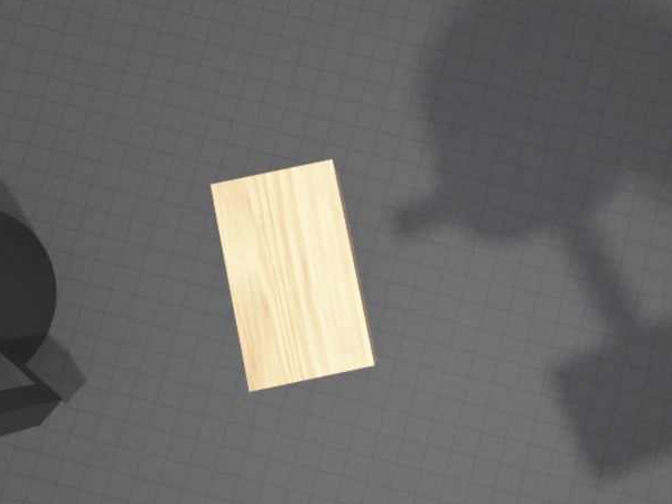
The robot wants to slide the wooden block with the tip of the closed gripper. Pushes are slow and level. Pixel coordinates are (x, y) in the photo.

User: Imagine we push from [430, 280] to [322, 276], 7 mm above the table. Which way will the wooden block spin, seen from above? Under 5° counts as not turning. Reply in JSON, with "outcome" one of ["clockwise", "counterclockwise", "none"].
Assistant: {"outcome": "none"}
